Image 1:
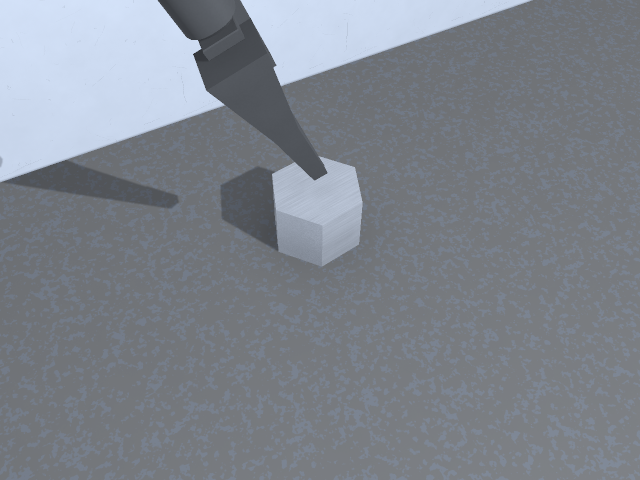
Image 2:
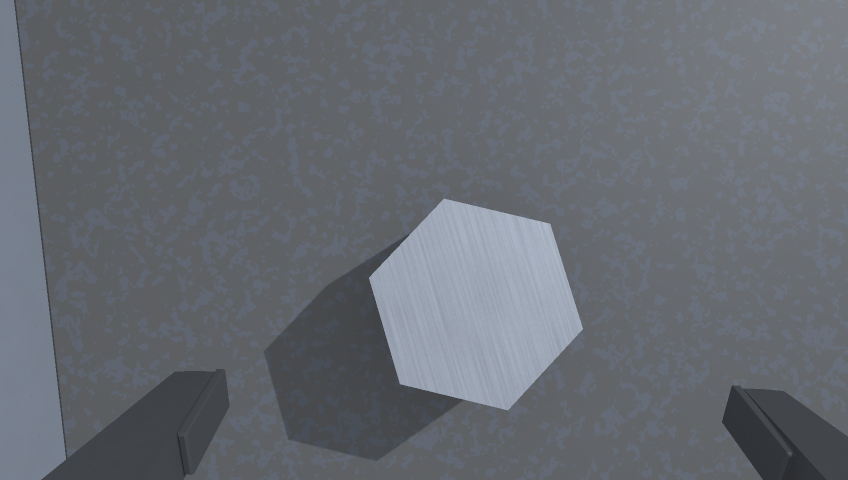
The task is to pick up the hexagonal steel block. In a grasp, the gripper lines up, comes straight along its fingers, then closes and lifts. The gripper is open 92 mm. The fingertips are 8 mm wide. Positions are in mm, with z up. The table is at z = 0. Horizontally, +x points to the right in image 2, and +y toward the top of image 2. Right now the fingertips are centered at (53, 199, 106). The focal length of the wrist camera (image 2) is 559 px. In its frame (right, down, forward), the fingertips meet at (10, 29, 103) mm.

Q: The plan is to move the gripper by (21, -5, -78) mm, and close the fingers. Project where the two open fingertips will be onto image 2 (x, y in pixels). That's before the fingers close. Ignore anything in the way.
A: (378, 355) and (663, 364)

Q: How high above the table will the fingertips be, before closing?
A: 29 mm

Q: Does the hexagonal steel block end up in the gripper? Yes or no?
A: No
